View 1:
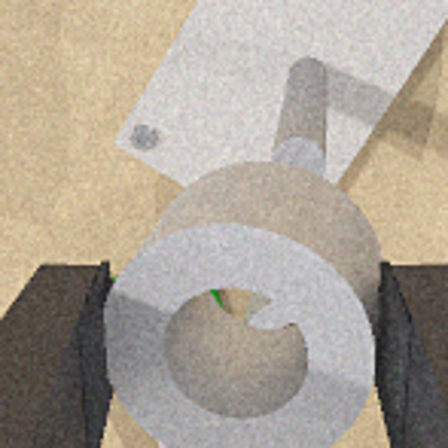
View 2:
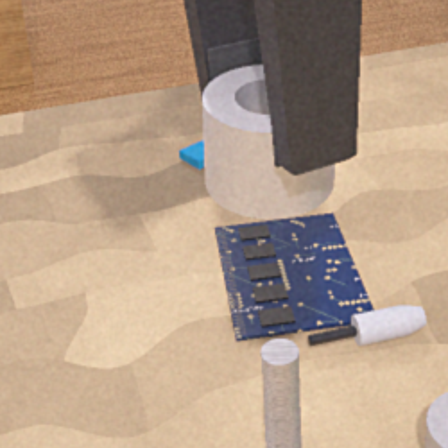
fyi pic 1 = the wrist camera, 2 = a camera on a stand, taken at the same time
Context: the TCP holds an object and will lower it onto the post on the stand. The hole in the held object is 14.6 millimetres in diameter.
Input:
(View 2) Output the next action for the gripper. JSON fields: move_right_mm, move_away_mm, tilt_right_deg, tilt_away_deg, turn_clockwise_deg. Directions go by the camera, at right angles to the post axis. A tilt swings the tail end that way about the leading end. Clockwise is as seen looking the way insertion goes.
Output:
{"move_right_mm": 0.6, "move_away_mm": 2.6, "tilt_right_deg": -2, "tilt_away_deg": 4, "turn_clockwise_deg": 0}
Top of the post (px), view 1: (298,164)
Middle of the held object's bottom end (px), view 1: (266,273)
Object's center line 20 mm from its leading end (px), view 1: (236,351)
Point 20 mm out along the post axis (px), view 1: (293,205)
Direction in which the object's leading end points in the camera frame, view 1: [0.14, -0.28, 0.95]
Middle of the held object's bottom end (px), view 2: (269,180)
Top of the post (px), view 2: (279,351)
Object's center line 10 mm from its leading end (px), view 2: (270,140)
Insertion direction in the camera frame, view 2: [0.04, 0.92, 0.40]
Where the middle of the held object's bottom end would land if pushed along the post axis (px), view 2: (277,359)
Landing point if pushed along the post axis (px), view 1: (285,154)
